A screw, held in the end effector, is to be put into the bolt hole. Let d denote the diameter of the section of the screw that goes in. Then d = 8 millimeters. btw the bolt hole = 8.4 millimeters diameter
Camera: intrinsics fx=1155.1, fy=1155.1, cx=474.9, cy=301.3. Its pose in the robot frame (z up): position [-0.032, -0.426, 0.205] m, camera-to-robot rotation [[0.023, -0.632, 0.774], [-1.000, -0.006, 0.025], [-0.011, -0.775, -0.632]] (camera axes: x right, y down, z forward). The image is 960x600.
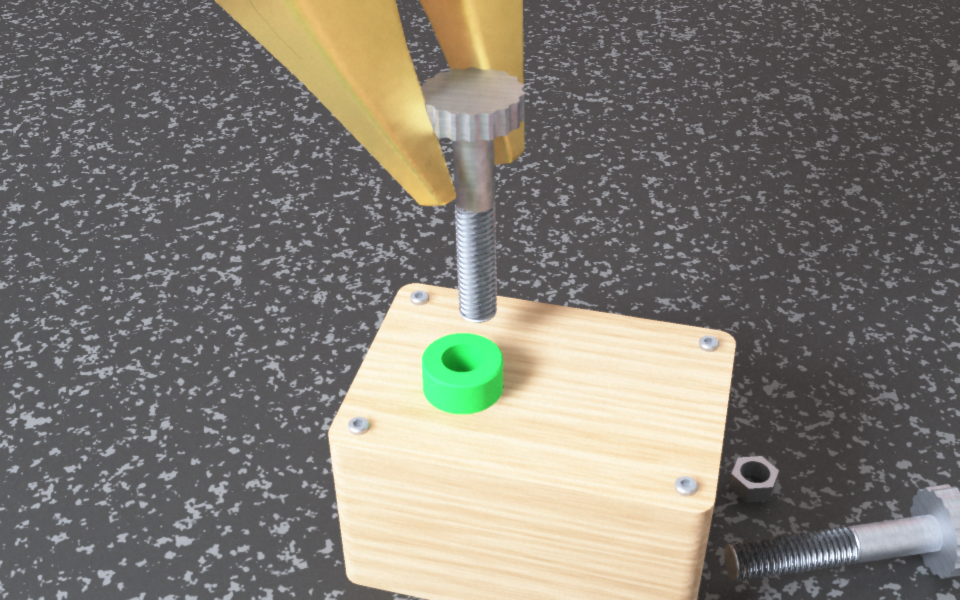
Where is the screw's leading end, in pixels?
(478, 312)
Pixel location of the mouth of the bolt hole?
(462, 358)
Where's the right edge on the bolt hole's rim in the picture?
(483, 357)
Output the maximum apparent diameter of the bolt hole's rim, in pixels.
42 px
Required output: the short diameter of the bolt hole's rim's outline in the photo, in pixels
28 px
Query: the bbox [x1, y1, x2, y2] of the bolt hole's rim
[441, 344, 483, 372]
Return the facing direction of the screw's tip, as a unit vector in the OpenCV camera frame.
[0.02, 0.80, 0.60]
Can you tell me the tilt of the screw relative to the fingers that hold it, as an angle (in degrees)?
24 degrees
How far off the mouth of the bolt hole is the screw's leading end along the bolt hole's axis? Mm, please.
1.5 mm
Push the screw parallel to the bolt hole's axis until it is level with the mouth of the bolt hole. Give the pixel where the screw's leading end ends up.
(478, 317)
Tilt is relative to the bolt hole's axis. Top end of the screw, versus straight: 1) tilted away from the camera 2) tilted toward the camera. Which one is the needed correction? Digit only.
2
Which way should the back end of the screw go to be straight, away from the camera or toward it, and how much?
Toward the camera, 2 degrees.
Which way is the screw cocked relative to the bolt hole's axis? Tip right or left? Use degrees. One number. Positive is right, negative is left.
1
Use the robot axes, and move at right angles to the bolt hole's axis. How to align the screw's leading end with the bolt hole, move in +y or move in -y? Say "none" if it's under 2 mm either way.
+y
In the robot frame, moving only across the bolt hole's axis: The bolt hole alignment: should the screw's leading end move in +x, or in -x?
-x
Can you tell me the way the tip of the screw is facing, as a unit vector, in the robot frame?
[-0.04, -0.01, -1.00]
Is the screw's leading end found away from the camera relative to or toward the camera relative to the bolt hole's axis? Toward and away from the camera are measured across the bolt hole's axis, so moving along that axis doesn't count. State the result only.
Away
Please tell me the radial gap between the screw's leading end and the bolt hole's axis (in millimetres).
12.8 mm
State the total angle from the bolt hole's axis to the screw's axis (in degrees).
3 degrees
